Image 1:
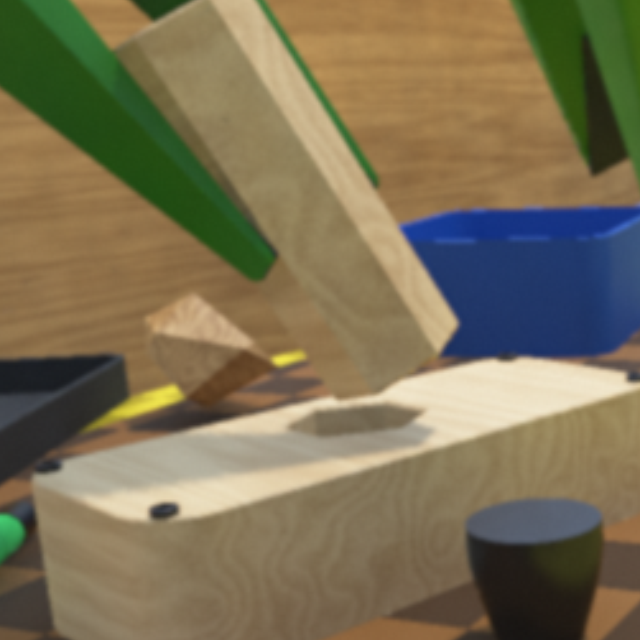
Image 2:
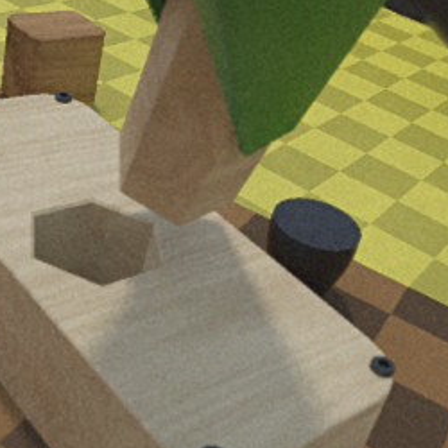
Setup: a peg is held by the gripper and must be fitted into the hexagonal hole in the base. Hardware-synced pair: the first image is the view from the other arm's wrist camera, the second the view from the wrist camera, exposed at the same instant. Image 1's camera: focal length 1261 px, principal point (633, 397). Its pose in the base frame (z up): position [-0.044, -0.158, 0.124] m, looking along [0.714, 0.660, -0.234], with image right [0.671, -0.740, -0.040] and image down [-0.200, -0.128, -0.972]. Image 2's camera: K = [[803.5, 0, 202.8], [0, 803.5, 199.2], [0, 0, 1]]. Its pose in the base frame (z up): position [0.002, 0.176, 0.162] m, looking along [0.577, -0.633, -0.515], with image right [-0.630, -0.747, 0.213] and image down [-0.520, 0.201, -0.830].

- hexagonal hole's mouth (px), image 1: (354, 417)
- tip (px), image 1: (399, 363)
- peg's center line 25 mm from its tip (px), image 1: (334, 265)
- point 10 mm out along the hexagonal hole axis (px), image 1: (350, 374)
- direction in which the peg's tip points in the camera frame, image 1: [0.47, 0.81, 0.35]
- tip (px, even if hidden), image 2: (175, 170)
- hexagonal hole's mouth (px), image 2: (97, 238)
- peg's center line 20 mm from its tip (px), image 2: (198, 122)
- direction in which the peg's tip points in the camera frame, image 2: [-0.28, 0.48, 0.83]
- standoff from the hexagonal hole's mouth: 14.9 mm
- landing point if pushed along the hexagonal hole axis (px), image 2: (163, 221)
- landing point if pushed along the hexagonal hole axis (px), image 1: (404, 430)

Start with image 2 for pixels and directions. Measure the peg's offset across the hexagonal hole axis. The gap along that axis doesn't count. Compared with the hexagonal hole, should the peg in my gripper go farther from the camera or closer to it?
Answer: It should go closer to the camera.

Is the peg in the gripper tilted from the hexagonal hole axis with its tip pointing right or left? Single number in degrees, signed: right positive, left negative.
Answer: -6.4

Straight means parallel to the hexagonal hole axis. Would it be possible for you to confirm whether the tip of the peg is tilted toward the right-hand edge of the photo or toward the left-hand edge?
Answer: It is tilted toward the left-hand edge.

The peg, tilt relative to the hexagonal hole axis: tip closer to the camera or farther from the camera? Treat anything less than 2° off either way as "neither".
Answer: farther

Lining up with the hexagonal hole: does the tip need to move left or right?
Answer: left
